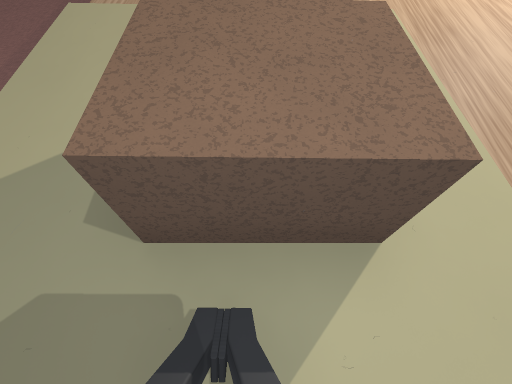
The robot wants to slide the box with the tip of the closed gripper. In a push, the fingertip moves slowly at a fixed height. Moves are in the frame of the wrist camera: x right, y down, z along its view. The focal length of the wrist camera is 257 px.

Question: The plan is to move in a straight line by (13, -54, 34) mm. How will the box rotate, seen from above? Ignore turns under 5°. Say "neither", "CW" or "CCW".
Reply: neither

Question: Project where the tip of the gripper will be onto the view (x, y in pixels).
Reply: (254, 195)
